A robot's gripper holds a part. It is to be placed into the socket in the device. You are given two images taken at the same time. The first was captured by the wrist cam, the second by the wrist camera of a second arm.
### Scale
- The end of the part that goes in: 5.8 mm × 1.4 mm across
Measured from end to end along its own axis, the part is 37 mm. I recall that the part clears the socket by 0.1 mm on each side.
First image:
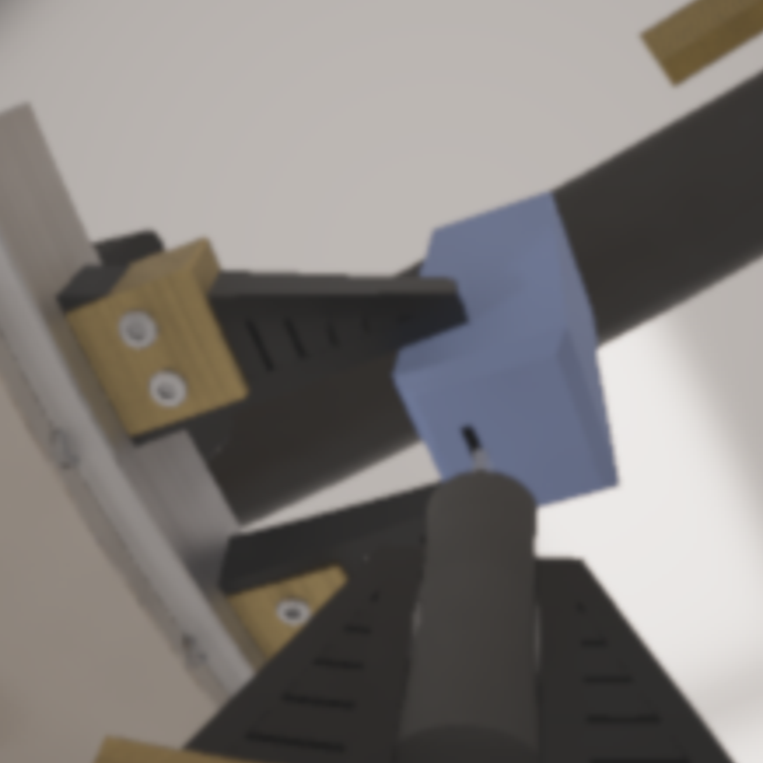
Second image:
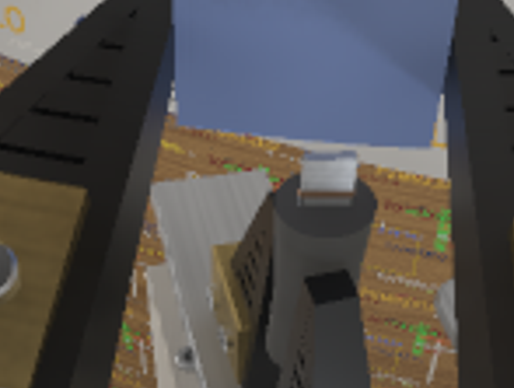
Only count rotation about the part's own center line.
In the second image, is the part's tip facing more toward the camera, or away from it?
toward

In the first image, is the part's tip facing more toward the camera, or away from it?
away

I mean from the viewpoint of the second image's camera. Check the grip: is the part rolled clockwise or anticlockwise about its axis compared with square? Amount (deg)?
clockwise, 14°

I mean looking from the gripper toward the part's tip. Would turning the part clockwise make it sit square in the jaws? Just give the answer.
yes

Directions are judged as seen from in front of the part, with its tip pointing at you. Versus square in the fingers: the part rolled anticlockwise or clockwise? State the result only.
clockwise
